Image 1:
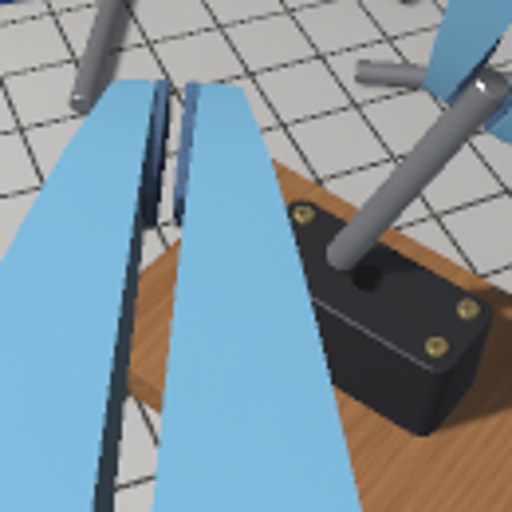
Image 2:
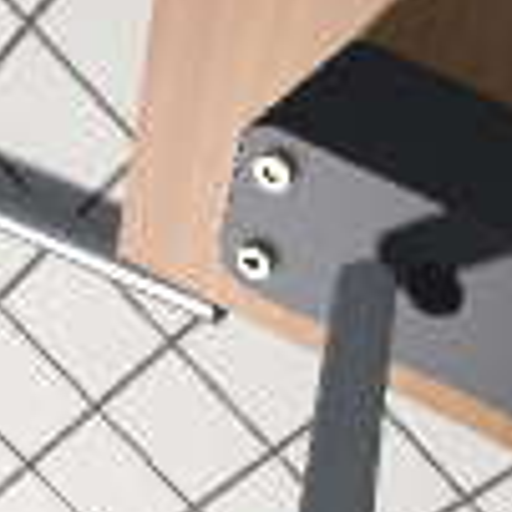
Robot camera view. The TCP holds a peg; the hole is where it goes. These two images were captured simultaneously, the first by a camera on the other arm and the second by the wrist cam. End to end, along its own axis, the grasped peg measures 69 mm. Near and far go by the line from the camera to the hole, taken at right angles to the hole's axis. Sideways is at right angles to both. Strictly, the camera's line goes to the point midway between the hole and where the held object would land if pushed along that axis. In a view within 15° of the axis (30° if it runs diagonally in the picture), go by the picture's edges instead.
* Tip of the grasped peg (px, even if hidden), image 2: (365, 284)
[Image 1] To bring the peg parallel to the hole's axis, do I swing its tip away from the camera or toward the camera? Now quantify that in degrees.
Toward, 7°
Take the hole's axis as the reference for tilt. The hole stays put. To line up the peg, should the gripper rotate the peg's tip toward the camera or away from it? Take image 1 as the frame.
Rotate the tip 7° toward the camera.
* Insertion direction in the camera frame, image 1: [-0.07, 0.82, 0.56]
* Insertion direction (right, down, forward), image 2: [0.38, -0.54, 0.75]
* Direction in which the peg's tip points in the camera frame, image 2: [0.02, -0.62, 0.78]
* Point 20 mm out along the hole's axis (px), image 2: (359, 377)
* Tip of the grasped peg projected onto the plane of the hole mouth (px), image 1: (338, 266)
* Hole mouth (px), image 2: (434, 289)
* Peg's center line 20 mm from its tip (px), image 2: (352, 387)
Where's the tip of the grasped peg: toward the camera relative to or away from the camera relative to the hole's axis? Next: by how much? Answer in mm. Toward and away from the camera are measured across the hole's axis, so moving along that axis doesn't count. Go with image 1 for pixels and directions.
Away, 2.2 mm
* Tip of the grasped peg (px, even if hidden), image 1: (340, 256)
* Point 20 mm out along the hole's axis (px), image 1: (378, 218)
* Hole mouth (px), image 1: (368, 278)
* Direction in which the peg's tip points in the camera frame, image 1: [-0.39, 0.65, 0.65]
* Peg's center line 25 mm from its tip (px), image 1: (389, 201)
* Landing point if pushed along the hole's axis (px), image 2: (377, 271)
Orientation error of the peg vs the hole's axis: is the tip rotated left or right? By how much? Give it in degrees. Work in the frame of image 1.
Left, 20°
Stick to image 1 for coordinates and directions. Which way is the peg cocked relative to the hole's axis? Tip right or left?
Left
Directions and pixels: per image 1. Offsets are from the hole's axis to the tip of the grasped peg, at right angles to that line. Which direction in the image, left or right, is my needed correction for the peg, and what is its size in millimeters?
Right, 7.0 mm
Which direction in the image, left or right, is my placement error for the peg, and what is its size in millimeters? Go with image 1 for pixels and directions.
Left, 7.0 mm
